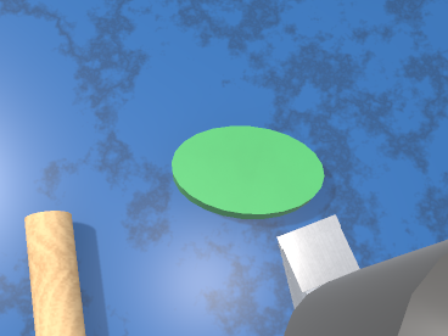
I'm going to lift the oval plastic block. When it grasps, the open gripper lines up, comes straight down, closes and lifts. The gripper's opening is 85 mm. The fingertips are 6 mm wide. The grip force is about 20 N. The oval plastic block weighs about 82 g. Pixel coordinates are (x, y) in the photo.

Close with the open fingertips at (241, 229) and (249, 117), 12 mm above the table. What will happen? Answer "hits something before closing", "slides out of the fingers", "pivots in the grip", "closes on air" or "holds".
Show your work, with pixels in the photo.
Way in: clear.
The fingers overlap it by 5 mm from their tips.
Width at the pads: 65 mm
Once gripped, the pads press on it head-on.
Weight: about 82 g
Center of mass: (246, 172), 1 mm horizontally from the middle of where it's gripped
The pads can hold that.
Answer: holds
